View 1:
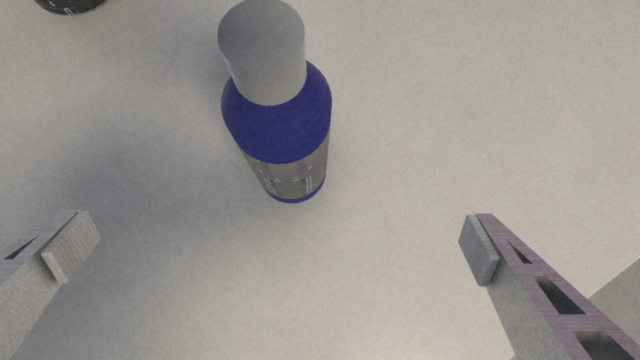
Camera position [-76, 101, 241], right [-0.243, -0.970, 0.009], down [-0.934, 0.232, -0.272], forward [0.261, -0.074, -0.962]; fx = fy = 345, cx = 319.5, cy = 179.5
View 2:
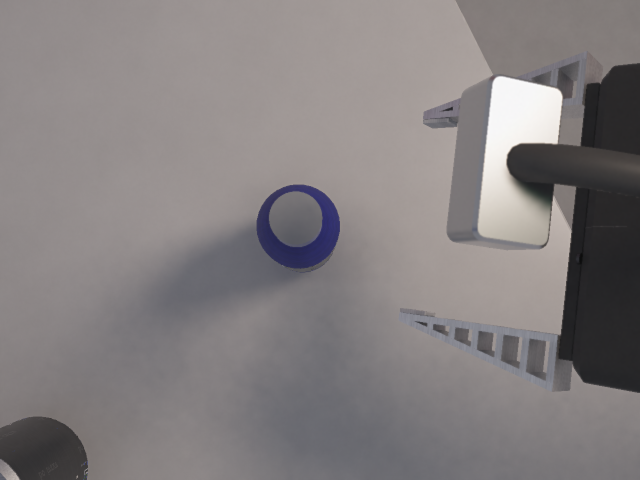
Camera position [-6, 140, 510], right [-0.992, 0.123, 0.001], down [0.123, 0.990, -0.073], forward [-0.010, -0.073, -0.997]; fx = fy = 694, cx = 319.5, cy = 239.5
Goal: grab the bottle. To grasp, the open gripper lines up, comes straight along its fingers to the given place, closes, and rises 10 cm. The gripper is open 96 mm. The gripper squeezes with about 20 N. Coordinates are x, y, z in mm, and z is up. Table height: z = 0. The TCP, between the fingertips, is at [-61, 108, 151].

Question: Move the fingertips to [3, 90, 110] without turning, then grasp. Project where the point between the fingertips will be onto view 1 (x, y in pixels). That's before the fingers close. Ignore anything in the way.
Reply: [297, 86]

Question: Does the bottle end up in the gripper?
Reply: Yes.

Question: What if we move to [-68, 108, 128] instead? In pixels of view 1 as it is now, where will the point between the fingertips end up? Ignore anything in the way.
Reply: [291, 257]

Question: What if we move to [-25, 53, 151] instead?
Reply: [431, 67]

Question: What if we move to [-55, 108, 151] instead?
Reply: [274, 204]

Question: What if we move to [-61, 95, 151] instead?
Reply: [326, 214]
